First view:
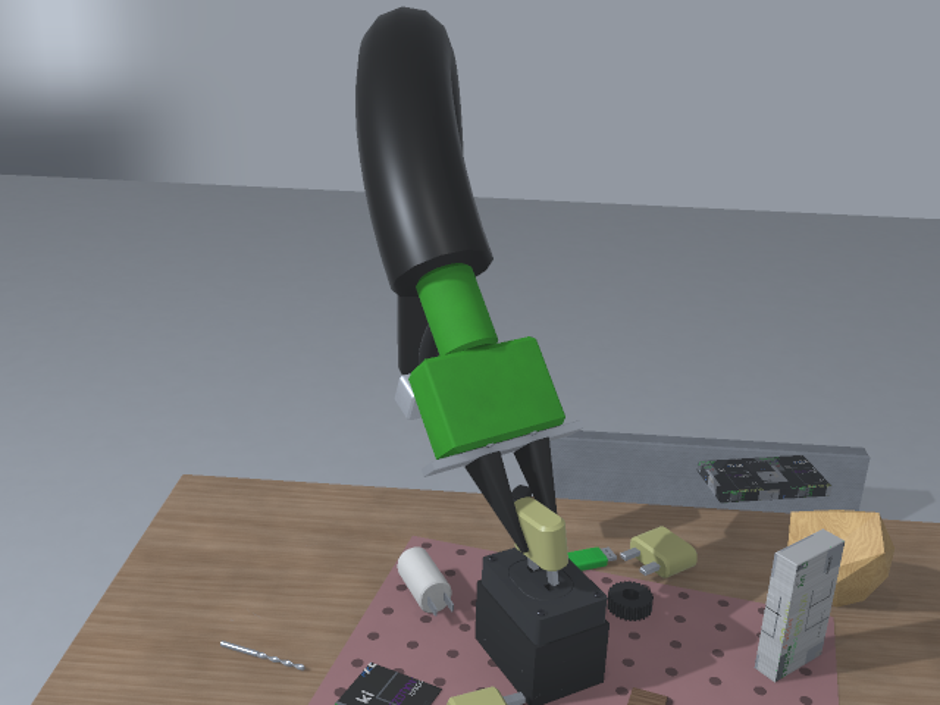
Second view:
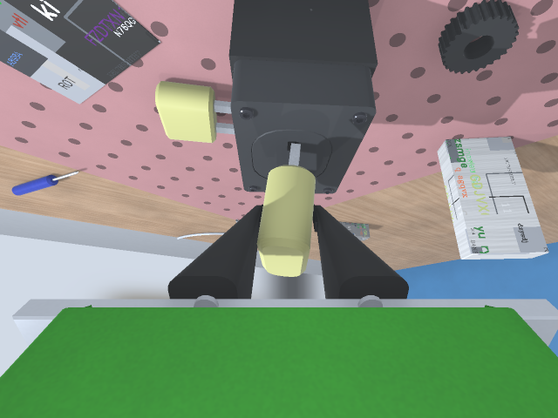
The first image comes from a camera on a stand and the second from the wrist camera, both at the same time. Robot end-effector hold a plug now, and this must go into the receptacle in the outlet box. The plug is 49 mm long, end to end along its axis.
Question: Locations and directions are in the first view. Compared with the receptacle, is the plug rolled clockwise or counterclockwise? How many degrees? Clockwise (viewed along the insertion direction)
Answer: 4° counterclockwise

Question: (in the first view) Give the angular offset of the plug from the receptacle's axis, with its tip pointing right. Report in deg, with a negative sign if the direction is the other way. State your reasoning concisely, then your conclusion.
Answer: Tip at (543, 575)
30 mm back along its center line: (539, 536)
If it were straight, that would be at (546, 536)
The difference has a component of 6.5 px left
At about 1.57 px/mm, that's 6.5 / 1.57 = 4.1 mm
Its tail end leans asin(4.1 / 30) = 8° that way, so its tip points right
Final answer: +8

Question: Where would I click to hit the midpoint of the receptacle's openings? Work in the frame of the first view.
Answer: (540, 578)

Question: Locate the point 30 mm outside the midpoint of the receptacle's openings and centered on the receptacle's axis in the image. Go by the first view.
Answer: (543, 539)

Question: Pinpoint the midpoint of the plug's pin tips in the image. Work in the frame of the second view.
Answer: (295, 162)

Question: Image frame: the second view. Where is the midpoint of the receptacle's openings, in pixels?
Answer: (290, 159)

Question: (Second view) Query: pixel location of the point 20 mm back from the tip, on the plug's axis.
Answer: (290, 200)

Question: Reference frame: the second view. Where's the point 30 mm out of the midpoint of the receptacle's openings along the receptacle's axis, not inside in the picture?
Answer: (291, 220)

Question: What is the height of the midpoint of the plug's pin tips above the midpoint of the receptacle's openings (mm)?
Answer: 1.4

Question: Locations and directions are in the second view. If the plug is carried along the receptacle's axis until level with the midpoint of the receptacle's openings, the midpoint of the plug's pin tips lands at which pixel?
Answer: (295, 159)

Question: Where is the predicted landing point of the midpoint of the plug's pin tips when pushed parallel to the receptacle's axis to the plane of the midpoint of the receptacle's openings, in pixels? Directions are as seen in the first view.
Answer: (543, 577)

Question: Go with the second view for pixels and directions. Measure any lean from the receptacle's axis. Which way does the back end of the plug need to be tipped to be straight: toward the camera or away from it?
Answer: The back end needs to be tipped away from the camera.

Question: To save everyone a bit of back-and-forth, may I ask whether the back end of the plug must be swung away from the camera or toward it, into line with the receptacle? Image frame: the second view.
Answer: Away
